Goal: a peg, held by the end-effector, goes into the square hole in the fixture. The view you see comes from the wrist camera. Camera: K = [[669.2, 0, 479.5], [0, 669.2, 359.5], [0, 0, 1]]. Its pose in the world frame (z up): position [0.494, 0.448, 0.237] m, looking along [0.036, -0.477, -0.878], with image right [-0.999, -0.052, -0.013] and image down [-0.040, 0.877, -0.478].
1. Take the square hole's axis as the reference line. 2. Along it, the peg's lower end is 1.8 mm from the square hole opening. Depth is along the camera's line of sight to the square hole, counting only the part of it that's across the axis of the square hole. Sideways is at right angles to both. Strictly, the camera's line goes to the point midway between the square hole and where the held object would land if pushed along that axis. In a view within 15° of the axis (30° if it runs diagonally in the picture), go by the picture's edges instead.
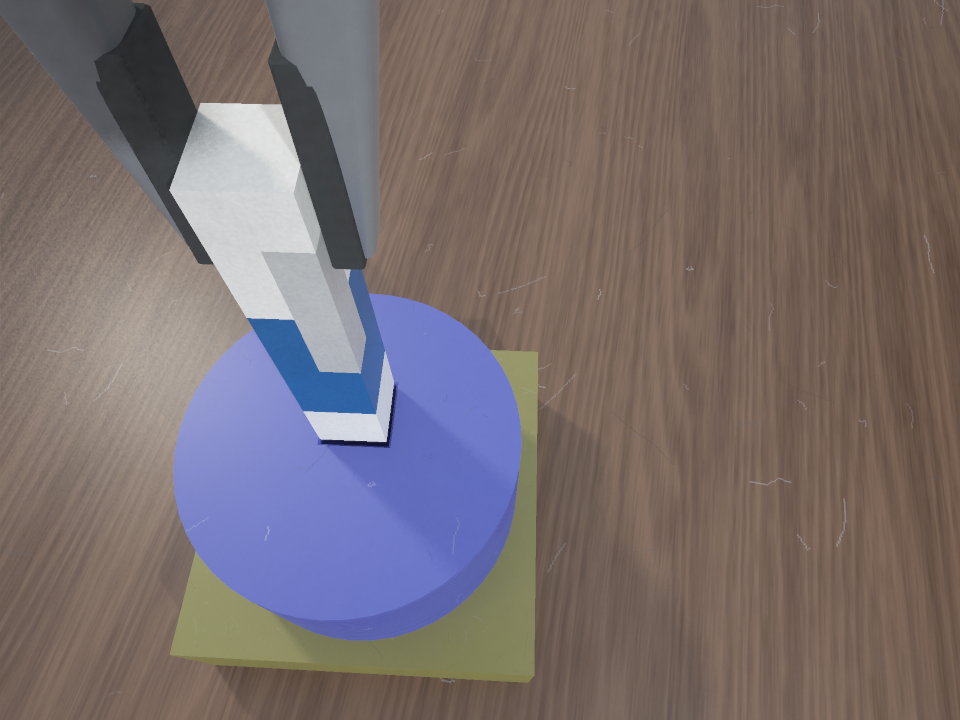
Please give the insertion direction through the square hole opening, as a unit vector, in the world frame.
[0.00, 0.00, -1.00]
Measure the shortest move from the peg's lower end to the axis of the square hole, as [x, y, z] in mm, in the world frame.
[0.0, 0.0, 0.0]
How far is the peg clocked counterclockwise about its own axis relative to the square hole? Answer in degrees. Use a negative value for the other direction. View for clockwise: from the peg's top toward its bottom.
0.0
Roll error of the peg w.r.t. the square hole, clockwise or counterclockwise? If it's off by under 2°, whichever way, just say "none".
none
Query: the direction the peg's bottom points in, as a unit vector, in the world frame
[0.00, 0.00, -1.00]
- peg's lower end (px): (357, 410)
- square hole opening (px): (358, 412)
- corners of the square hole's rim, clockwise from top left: (330, 381), (396, 383), (388, 445), (319, 442)
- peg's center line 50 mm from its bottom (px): (312, 303)
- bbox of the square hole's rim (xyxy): [319, 381, 396, 445]
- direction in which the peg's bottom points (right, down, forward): [0.02, 0.48, 0.88]
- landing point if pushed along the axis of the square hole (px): (359, 412)
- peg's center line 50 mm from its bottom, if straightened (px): (313, 303)
